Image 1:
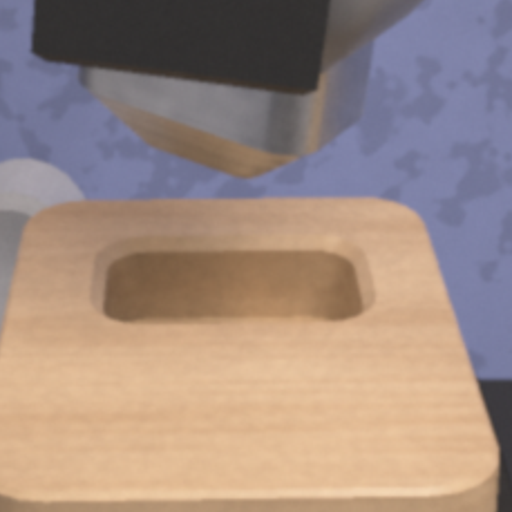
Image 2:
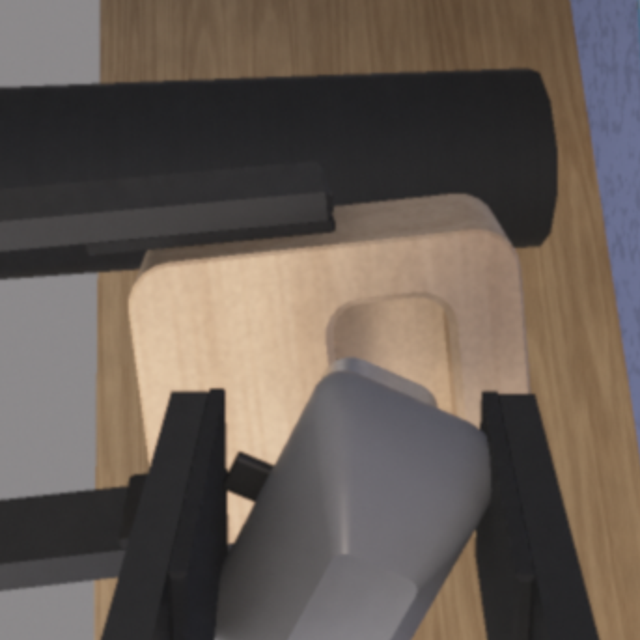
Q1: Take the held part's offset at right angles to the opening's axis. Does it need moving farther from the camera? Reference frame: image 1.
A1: Yes.

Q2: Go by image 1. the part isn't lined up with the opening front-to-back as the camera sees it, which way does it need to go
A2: back, away from the camera

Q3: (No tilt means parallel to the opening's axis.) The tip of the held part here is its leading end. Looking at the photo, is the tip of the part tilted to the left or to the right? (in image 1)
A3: To the left.

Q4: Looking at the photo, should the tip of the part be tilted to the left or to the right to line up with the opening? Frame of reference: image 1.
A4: To the right.

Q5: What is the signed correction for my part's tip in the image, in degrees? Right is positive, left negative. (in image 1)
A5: 6°

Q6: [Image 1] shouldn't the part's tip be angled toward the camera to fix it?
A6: yes

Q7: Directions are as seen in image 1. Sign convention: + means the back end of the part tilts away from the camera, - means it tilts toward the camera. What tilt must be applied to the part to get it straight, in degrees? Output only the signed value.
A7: +3

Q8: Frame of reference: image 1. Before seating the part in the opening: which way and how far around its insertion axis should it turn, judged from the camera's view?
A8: counterclockwise 31°

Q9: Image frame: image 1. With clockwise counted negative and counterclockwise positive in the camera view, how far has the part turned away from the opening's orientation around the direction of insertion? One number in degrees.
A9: -31°

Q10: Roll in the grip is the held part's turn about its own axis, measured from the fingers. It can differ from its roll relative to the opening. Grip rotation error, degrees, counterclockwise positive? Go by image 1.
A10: -25°

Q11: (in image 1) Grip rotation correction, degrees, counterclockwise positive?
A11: +25°

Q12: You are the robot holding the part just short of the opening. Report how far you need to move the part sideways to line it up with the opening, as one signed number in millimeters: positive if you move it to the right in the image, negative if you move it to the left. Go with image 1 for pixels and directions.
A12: +1.2 mm

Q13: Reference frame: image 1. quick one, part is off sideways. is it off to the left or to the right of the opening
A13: to the left

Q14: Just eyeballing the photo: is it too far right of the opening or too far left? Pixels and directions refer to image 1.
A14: It's too far left.
